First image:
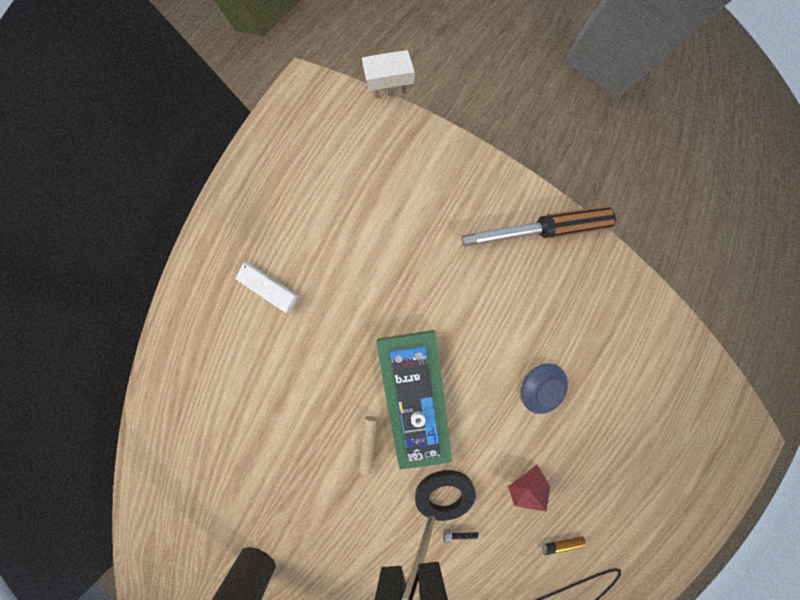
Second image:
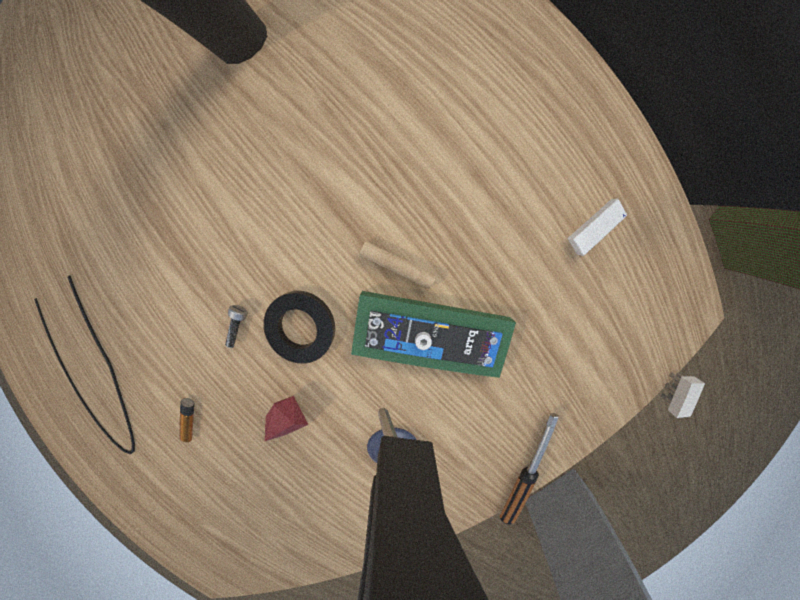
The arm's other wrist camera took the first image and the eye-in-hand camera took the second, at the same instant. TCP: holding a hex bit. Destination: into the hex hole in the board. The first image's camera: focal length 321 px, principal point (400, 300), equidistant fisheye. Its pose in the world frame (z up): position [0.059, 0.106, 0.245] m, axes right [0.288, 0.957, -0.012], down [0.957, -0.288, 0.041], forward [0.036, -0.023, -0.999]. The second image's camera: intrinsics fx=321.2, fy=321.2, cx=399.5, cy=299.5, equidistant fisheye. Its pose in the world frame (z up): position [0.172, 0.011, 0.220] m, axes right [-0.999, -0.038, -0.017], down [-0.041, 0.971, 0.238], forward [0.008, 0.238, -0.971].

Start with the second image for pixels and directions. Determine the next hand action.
Swing the hex bit's tail end 11 degrees left and 9 degrees away from the camera, pivoting on its tip. Shift the hex bit 20.9 mm right and 3.6 mm away from the camera. Then guide it straight in.
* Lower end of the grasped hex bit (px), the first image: (431, 518)
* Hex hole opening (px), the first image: (418, 421)
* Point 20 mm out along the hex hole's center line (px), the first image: (419, 432)
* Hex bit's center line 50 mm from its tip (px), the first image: (413, 580)
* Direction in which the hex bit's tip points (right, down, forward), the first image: [0.23, 0.09, 0.97]
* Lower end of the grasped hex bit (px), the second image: (382, 411)
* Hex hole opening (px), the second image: (423, 342)
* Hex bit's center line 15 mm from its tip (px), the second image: (388, 428)
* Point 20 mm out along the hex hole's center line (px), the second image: (425, 354)
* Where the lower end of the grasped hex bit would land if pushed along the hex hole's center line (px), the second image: (391, 338)
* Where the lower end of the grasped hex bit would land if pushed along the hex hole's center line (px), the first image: (423, 445)
